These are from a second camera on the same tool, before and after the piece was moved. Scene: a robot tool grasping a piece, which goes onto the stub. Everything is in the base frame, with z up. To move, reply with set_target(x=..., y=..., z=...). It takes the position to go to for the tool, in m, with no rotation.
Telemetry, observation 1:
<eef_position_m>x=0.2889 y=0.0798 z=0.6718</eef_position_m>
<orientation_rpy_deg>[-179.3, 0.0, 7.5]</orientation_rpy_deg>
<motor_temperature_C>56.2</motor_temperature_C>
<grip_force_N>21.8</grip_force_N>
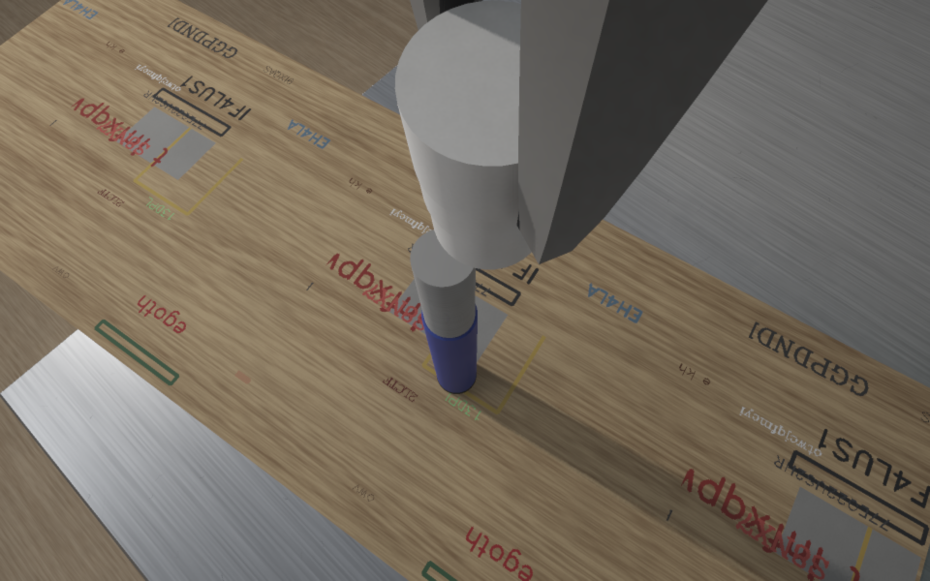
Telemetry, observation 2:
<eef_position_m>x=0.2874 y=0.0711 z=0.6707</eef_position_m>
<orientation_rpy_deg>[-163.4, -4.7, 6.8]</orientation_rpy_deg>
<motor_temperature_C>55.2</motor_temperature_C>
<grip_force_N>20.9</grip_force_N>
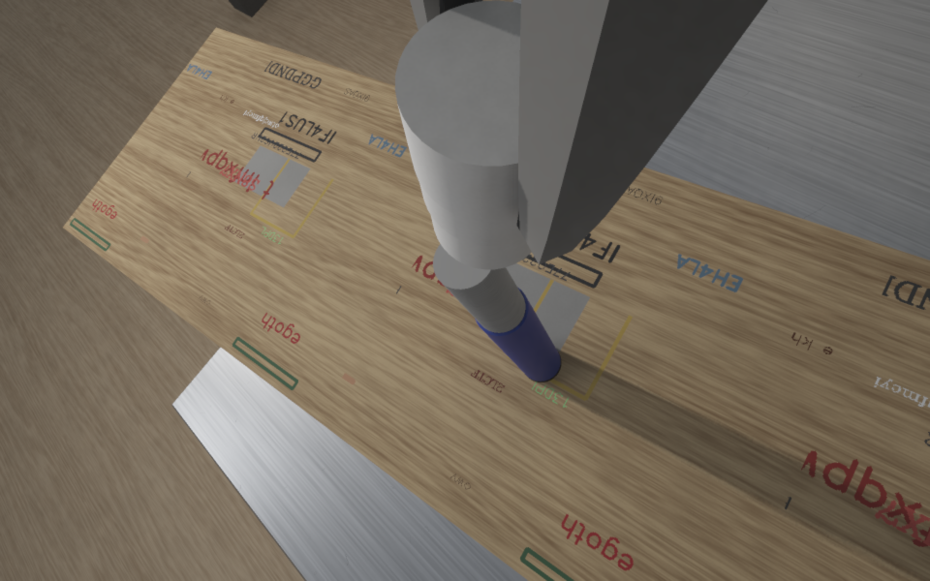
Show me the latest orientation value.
[-163.4, -4.7, 6.8]

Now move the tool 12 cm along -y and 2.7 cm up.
set_target(x=0.2874, y=-0.0489, z=0.6977)
